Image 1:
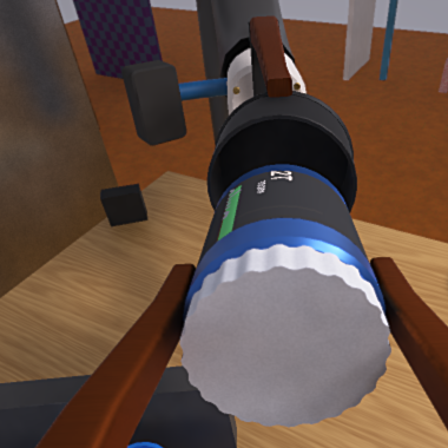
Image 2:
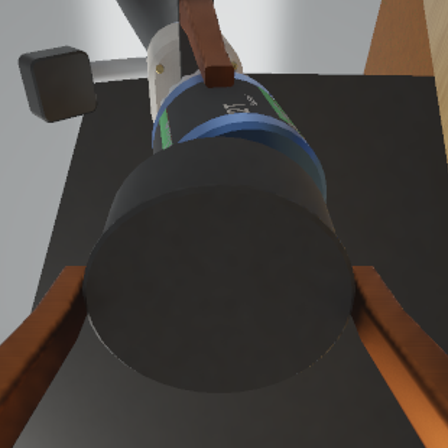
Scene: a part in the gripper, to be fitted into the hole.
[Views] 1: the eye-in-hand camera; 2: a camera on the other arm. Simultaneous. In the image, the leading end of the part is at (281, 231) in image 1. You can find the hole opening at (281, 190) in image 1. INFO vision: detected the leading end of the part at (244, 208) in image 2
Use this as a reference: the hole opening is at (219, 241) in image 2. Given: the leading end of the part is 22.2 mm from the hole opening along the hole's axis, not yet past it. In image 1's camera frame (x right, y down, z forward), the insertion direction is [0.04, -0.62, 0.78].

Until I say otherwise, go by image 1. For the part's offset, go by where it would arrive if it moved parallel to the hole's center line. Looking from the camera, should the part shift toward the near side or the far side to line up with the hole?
Near side

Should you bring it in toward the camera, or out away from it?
In toward the camera

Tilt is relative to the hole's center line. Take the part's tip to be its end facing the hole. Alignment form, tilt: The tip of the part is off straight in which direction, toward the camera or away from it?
The tip is off straight by 7.8° away from the camera.

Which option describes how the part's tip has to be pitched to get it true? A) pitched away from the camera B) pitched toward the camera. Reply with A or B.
B

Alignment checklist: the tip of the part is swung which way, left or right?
left

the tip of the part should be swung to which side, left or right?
right
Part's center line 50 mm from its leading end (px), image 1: (283, 288)
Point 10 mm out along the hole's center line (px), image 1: (280, 200)
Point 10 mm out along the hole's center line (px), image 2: (219, 225)
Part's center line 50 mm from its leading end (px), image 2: (225, 157)
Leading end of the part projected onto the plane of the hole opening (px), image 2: (246, 242)
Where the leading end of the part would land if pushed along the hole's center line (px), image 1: (282, 207)

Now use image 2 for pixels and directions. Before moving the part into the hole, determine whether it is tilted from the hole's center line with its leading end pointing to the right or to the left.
Right

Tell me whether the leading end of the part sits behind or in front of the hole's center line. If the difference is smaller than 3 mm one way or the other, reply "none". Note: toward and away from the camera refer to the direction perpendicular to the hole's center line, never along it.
none
